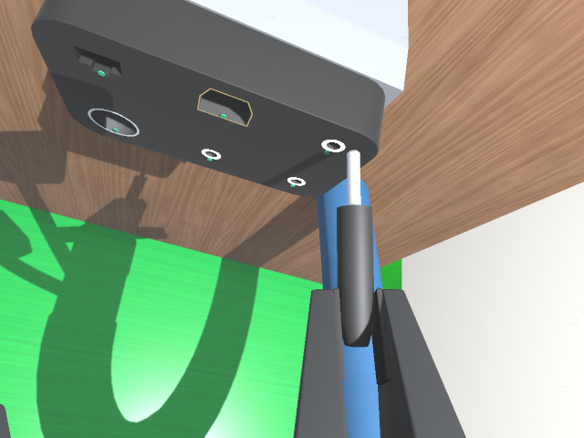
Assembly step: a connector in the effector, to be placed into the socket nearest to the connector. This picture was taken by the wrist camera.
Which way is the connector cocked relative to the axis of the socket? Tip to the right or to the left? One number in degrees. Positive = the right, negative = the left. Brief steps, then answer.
Tip at (353, 151)
50 mm back along its center line: (356, 315)
If it were straight, that would be at (328, 312)
The difference has a component of 30.2 px to the right
At about 3.58 px/mm, that's 30.2 / 3.58 = 8.4 mm
Its rear end leans asin(8.4 / 50) = 10° that way, so its tip points to the left
Final answer: -10

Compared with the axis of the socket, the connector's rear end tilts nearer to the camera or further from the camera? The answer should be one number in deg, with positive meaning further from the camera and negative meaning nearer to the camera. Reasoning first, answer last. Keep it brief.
If it were straight, the connector would be seen about 61° from end-on
It's seen about 72° from end-on
Its rear end leans 72 - 61 = 11° further from the camera, so its tip points nearer to the camera
Final answer: +11

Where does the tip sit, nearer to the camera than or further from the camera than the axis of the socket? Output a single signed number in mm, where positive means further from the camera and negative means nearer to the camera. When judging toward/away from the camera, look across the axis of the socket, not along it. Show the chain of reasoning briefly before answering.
Tip at (353, 151), socket at (333, 145)
Gap along the axis ≈ 3.7 mm
Pushed straight in, it lands at (354, 141)
Its miss has a component of 7.8 px nearer to the camera
Scale that way ≈ 1.59 px/mm
Offset = 7.8 / 1.59 = 4.9 mm
Final answer: -4.9
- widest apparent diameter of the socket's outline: 14 px
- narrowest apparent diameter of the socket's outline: 7 px
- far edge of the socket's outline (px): (332, 149)
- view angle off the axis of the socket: 60°
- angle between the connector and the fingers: 21°
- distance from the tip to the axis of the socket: 8.2 mm
